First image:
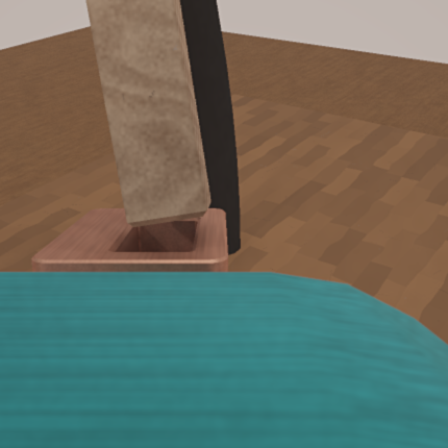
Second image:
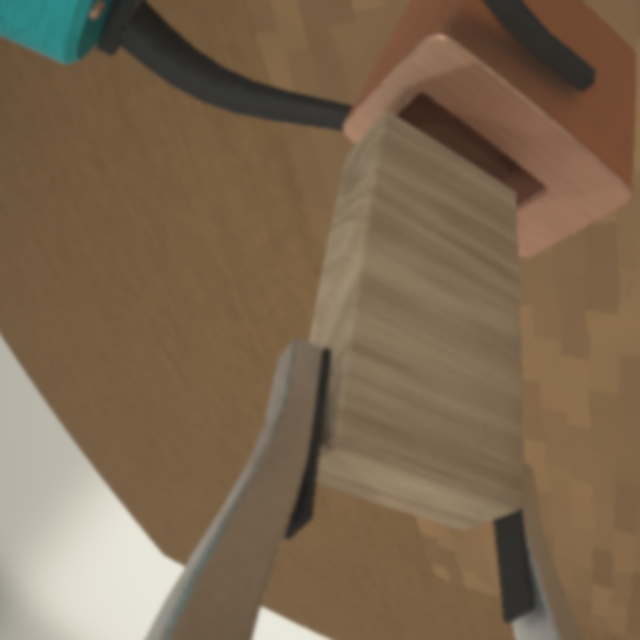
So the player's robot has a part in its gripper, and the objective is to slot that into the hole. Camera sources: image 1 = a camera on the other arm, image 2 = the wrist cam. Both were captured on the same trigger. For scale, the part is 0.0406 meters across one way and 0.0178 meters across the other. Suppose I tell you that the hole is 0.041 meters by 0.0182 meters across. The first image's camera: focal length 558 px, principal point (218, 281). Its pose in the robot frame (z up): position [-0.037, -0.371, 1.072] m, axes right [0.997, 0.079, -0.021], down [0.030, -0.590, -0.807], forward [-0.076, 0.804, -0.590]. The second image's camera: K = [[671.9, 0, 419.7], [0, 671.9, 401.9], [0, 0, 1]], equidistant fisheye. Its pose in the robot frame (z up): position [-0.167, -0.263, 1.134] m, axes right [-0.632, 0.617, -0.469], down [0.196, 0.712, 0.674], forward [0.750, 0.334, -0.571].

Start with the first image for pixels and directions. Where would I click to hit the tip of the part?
(175, 215)
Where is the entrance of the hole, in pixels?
(160, 232)
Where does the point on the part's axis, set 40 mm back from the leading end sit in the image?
(147, 49)
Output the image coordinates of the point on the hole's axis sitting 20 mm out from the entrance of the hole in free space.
(158, 154)
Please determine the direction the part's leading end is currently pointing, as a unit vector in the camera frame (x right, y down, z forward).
[0.15, 0.97, 0.19]
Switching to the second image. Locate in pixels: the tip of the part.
(432, 171)
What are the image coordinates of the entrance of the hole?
(463, 160)
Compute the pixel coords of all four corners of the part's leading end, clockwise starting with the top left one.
(387, 113), (511, 191), (472, 223), (351, 153)
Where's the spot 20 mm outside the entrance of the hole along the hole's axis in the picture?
(446, 215)
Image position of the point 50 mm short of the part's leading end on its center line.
(420, 331)
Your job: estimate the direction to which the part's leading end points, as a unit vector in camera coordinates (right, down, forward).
[0.06, -0.86, 0.50]
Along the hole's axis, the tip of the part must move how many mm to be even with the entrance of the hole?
5.4 mm
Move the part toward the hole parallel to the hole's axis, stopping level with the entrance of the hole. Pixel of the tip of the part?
(437, 157)
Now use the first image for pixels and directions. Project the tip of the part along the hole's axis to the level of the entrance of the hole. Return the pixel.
(175, 236)
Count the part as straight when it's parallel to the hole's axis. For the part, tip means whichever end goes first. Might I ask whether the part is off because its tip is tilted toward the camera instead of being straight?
Yes
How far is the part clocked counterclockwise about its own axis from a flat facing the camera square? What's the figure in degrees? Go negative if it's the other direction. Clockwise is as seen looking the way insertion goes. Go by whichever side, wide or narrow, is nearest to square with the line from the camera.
-5
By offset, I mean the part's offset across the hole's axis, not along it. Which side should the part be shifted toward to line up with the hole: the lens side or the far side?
the far side
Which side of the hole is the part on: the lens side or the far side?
the lens side
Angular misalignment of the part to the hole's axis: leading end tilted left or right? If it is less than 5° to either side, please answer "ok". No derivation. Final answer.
Right
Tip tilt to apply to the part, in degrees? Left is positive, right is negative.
+8°
